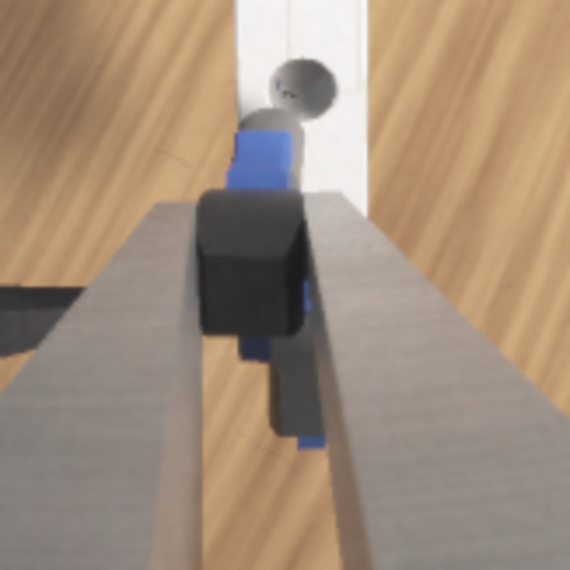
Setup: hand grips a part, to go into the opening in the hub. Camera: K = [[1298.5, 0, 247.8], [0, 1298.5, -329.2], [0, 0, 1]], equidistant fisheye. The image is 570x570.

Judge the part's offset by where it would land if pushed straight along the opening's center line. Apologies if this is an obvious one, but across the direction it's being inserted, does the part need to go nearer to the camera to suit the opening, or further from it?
nearer
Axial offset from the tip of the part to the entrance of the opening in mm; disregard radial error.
7.8 mm
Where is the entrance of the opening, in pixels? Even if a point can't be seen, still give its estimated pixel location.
[302, 91]
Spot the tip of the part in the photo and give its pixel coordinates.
[271, 137]
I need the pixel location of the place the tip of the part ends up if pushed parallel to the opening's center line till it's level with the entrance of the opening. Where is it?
[270, 119]
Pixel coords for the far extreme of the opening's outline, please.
[304, 123]
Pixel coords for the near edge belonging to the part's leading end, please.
[269, 107]
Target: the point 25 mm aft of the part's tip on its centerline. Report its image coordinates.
[260, 206]
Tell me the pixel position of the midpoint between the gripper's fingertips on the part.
[251, 245]
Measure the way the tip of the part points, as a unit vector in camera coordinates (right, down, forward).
[0.07, 0.00, 1.00]
